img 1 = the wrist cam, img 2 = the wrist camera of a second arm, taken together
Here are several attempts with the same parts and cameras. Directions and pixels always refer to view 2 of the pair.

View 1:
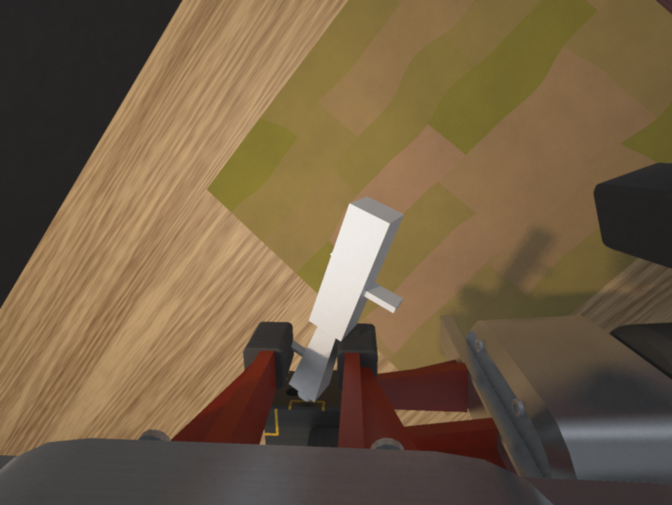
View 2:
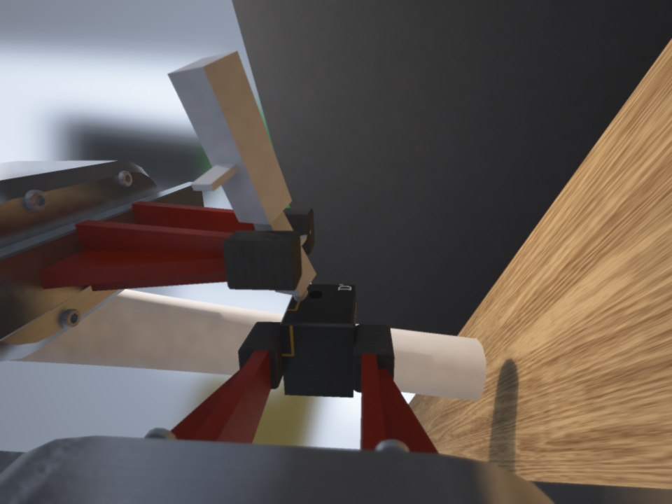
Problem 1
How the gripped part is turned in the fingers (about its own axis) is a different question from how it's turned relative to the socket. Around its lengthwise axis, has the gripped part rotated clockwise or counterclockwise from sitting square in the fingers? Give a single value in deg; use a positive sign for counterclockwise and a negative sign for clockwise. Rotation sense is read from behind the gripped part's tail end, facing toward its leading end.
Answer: -26
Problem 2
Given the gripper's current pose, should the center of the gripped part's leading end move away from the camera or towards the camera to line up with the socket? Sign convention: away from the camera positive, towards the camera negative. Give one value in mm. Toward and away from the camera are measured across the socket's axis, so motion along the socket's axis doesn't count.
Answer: 3.4
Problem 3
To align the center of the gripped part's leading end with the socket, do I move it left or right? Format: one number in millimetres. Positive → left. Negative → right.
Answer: -4.5
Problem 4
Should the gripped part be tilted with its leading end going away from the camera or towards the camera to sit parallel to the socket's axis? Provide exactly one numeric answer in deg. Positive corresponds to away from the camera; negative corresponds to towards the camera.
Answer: -17
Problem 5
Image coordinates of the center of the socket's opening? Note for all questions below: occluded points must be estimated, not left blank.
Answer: (315, 294)
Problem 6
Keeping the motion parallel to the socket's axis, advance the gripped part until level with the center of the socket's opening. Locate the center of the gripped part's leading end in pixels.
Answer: (301, 300)
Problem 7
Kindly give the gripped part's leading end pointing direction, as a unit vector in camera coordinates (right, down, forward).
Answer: [0.24, 0.77, 0.59]
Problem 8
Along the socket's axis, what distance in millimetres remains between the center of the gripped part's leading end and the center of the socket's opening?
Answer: 1.6 mm

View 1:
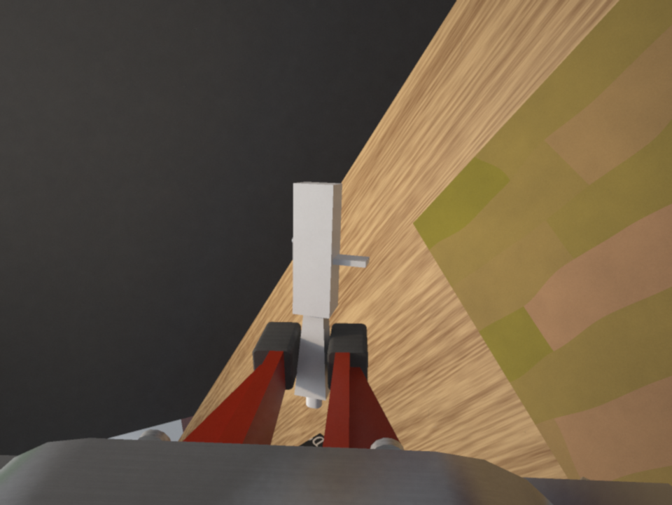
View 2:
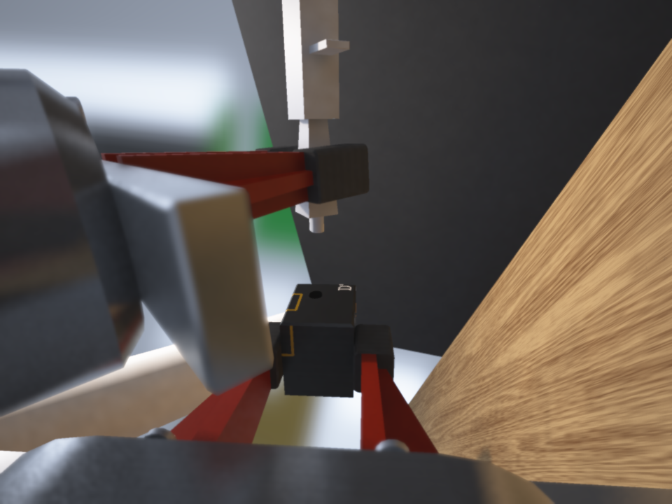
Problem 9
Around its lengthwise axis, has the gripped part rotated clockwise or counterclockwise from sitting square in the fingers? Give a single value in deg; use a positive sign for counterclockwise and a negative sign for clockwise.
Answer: -11
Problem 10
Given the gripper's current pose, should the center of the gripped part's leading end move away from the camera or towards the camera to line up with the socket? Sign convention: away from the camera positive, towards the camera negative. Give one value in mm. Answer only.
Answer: 1.2
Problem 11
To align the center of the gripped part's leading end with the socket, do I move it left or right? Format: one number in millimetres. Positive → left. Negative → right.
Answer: 1.0
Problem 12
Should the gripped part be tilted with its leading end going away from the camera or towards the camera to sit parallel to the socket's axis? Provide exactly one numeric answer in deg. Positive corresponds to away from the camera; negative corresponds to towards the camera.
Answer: 0
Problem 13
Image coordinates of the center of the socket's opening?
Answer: (315, 294)
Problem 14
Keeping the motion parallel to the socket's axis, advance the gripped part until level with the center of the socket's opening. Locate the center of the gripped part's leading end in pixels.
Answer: (319, 296)
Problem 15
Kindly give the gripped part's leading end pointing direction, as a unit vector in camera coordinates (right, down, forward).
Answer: [0.01, 0.94, 0.34]
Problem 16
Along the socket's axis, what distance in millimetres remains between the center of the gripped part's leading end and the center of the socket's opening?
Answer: 21.5 mm

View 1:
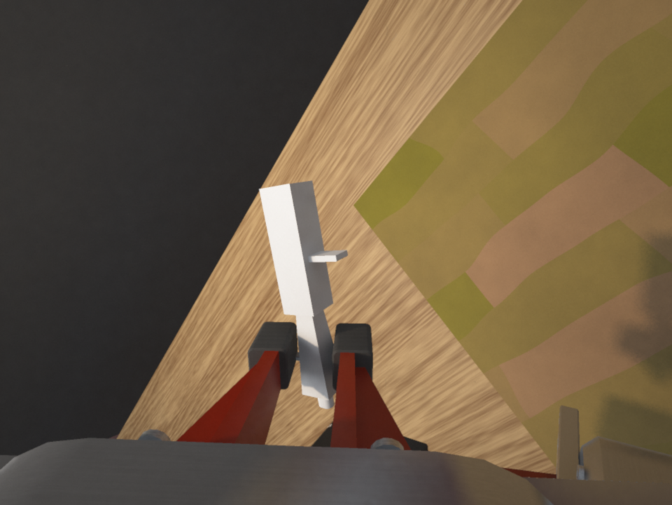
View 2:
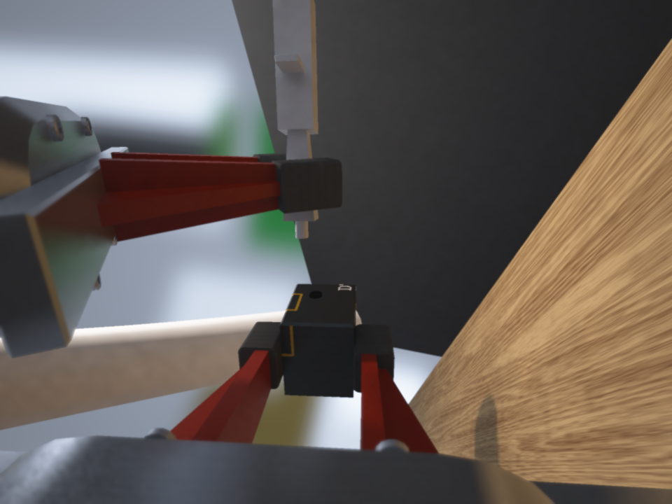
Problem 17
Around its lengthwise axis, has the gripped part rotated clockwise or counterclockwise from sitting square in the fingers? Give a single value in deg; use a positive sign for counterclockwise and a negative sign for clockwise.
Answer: -29
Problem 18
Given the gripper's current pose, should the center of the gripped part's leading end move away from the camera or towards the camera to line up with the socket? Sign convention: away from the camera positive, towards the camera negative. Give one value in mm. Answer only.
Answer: -2.1
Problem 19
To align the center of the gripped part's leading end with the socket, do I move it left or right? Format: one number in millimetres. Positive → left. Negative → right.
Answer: -3.5
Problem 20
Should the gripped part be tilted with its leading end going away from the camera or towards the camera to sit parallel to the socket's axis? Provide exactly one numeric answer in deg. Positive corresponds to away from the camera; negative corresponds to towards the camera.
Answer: 10
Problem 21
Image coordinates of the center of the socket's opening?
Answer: (315, 294)
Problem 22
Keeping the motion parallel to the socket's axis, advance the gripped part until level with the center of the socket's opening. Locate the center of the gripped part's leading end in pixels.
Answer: (304, 292)
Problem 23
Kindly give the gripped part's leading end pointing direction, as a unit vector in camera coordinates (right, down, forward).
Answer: [0.01, 0.99, 0.17]
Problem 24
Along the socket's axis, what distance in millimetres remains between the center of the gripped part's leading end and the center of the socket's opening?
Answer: 18.5 mm
